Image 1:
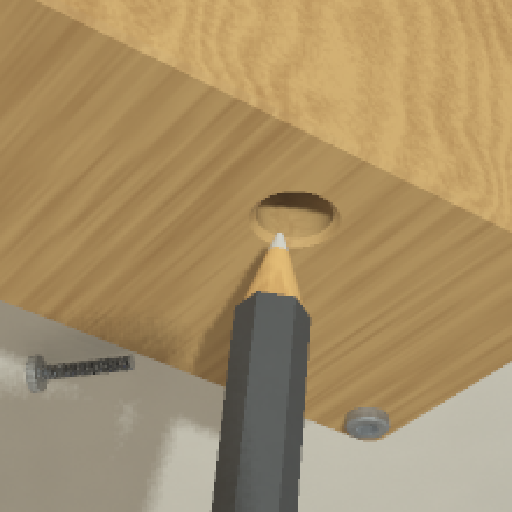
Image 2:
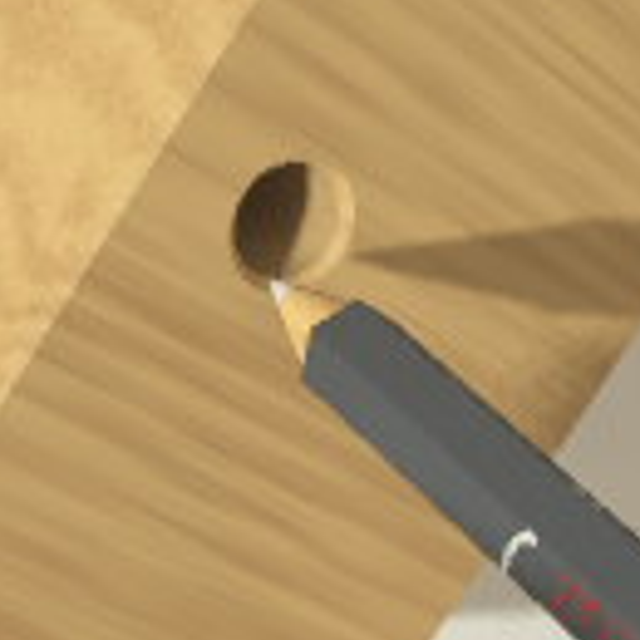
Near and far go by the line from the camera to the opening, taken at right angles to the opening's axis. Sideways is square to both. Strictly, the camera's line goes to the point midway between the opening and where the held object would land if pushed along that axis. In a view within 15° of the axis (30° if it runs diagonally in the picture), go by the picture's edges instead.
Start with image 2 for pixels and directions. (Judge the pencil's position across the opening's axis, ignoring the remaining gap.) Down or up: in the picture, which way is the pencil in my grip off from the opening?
down
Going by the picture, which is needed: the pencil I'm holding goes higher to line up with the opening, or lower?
higher
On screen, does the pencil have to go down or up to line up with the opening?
Up
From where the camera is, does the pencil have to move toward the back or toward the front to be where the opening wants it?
back
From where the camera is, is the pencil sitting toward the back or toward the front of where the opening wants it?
front
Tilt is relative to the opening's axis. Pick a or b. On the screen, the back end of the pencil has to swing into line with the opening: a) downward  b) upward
b
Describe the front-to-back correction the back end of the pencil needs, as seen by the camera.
Leaning toward the camera
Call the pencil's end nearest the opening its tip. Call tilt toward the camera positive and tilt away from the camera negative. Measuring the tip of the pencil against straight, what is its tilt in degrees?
+3.0°
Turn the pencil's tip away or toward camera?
away
